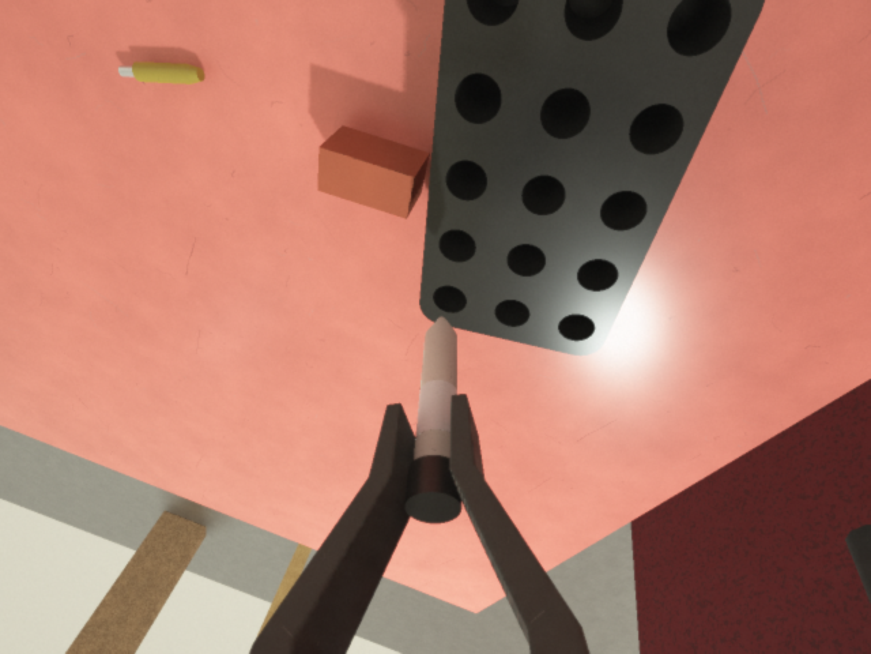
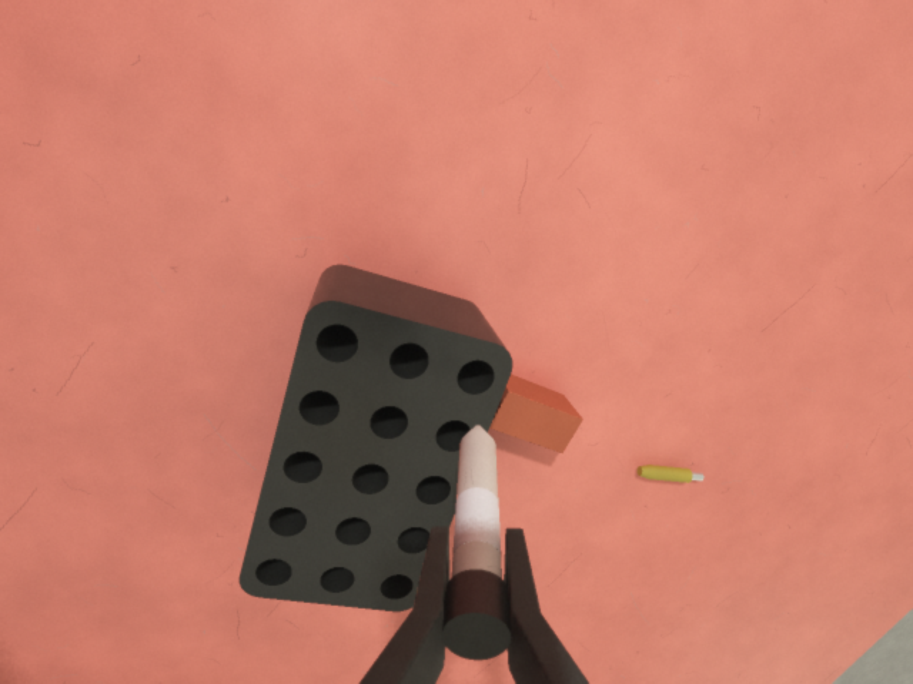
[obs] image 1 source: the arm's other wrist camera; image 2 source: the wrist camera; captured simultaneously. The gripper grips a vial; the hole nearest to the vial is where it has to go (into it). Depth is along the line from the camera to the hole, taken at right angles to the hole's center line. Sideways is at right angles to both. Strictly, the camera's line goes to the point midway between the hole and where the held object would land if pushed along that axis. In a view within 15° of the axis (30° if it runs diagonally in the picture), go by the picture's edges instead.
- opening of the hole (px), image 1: (449, 299)
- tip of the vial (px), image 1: (441, 320)
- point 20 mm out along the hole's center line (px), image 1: (439, 327)
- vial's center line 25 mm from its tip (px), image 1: (440, 360)
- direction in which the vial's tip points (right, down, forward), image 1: [0.04, -0.61, 0.79]
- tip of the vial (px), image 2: (477, 428)
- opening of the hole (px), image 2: (475, 377)
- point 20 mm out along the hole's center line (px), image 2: (486, 399)
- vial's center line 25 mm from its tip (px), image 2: (477, 470)
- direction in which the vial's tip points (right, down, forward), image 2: [0.04, -0.39, 0.92]
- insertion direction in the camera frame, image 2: [-0.17, -0.36, 0.92]
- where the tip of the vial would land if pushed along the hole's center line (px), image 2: (465, 397)
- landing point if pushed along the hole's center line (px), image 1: (454, 283)
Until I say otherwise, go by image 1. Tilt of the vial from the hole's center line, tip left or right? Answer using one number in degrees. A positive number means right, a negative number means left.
-10
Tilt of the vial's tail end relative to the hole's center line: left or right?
right
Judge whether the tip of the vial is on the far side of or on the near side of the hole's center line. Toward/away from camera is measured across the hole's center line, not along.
near side
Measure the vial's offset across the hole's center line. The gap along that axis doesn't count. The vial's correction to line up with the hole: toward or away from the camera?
Away
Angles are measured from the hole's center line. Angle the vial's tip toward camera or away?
toward
